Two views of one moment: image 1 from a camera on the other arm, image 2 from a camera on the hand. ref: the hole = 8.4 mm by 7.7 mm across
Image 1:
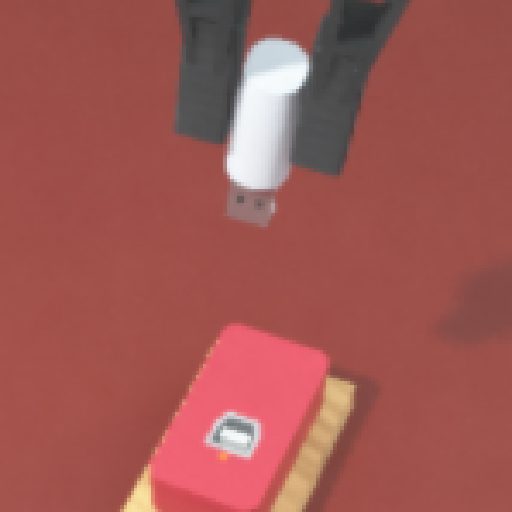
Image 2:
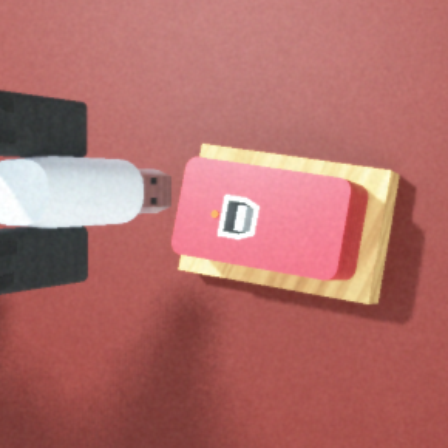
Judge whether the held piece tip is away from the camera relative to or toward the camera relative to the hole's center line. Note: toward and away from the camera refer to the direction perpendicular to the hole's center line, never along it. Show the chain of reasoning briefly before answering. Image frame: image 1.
Image 1: tip at (251, 207), hole at (235, 433)
Image 2: tip at (154, 191), hole at (238, 217)
Let g be the gap along the axis, d the offset away from image 1's camera, and s the offset to the right in image 1
s ≈ 2.1 mm
In image 1 it looks 41.4 mm out along the axis: 0.58 g + 0.82 d - 0.01 s = 41.4
In image 2 it looks 15.9 mm out along the axis: 0.45 g - 0.83 d - 0.34 s = 15.9
Solving: g = 56.4 mm, d = 10.6 mm
So: away
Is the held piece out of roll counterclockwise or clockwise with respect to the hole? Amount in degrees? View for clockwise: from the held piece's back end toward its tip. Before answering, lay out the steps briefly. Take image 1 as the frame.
Across its tip, its midline runs from (230, 201) to (272, 213)
Matched to the hole, that would run from (231, 199) to (271, 215)
So it's rolled about 8° counterclockwise
So: 8° counterclockwise
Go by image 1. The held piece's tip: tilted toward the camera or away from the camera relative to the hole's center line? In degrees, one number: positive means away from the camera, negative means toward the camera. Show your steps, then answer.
If it were straight, the held piece would be seen about 45° from end-on
It's seen about 41° from end-on
Its back end leans 45 - 41 = 4° toward the camera, so its tip points away from the camera
So: +4
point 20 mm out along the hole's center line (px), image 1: (236, 377)
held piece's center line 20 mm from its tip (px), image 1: (265, 129)
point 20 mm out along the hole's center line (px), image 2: (199, 211)
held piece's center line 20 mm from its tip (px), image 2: (81, 191)
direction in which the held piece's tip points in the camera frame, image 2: [0.27, 0.01, 0.96]
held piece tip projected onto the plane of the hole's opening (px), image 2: (279, 215)
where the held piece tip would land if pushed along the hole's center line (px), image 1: (245, 394)
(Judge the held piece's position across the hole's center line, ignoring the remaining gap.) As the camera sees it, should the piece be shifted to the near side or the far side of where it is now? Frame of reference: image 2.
the far side
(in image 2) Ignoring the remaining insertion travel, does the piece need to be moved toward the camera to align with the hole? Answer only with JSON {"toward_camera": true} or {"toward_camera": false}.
{"toward_camera": false}
